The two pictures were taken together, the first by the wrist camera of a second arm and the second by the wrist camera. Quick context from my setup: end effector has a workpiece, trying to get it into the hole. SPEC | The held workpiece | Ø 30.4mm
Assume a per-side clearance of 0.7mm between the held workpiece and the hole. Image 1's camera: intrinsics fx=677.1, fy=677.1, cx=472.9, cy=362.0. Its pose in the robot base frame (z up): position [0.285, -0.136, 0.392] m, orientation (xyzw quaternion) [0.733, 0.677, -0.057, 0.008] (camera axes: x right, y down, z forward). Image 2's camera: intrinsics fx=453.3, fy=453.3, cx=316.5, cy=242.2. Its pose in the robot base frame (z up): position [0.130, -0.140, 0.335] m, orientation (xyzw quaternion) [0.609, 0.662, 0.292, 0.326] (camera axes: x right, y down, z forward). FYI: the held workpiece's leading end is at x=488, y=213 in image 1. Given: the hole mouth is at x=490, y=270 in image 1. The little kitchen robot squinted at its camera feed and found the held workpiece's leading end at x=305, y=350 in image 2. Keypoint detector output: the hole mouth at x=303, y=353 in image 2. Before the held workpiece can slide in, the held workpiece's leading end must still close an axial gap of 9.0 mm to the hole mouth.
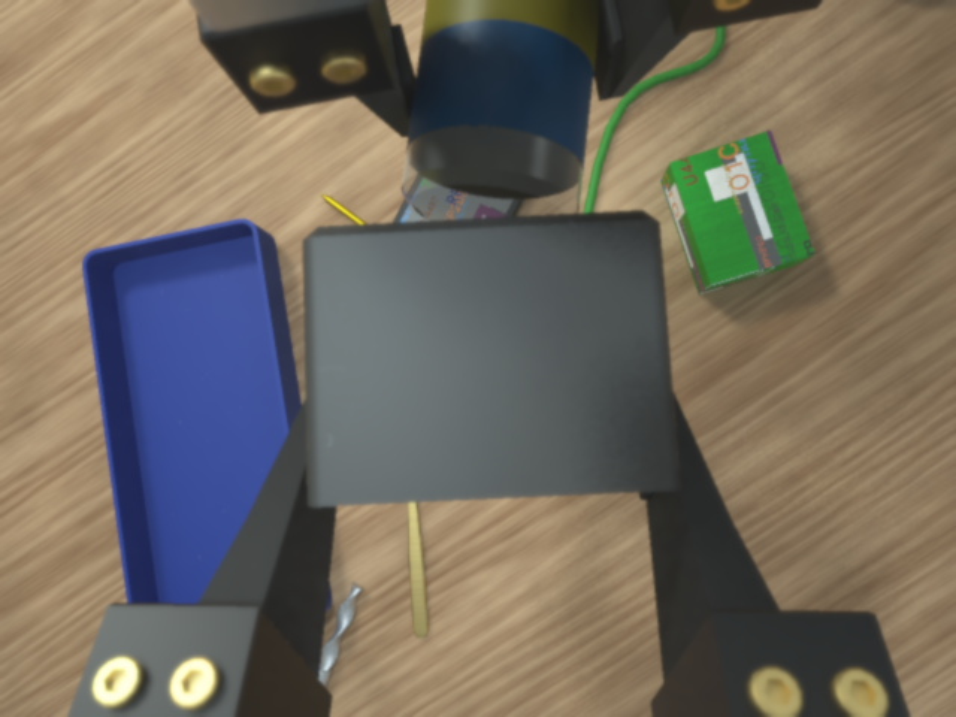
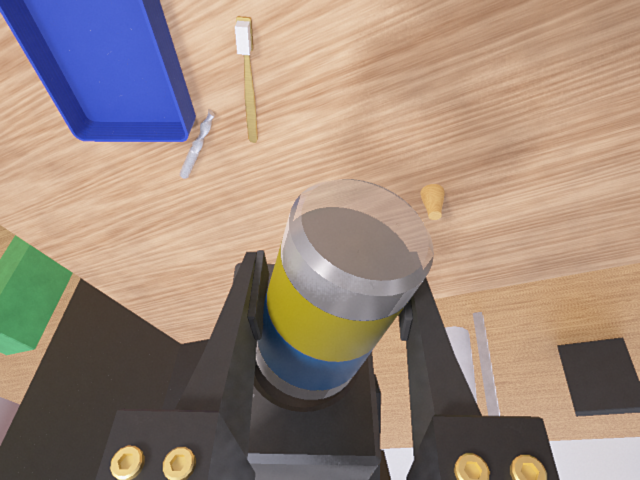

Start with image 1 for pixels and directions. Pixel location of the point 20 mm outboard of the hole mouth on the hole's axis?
x=484, y=159
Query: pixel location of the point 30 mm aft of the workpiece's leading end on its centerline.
x=508, y=48
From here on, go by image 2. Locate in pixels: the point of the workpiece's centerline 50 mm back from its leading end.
x=358, y=241
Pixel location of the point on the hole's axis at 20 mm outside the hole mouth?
x=307, y=320
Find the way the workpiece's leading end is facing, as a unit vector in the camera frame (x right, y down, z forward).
[-0.24, 0.62, 0.74]
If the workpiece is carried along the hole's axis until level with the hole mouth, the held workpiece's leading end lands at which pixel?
x=303, y=363
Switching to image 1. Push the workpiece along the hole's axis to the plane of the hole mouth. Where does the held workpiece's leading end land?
x=491, y=265
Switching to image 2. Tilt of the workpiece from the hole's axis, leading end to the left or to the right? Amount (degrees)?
Left, 9°
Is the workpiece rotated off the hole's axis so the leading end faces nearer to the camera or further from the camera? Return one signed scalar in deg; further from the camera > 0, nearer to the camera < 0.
-1
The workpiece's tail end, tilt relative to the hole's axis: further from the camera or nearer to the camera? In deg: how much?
Further, 1°
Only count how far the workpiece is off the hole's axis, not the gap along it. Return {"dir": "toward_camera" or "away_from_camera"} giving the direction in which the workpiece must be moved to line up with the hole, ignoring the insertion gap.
{"dir": "away_from_camera"}
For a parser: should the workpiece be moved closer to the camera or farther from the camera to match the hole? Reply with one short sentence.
It should be moved farther from the camera.
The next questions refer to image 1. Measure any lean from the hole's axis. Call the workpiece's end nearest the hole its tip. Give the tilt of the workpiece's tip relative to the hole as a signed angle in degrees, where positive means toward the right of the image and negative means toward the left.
-9°
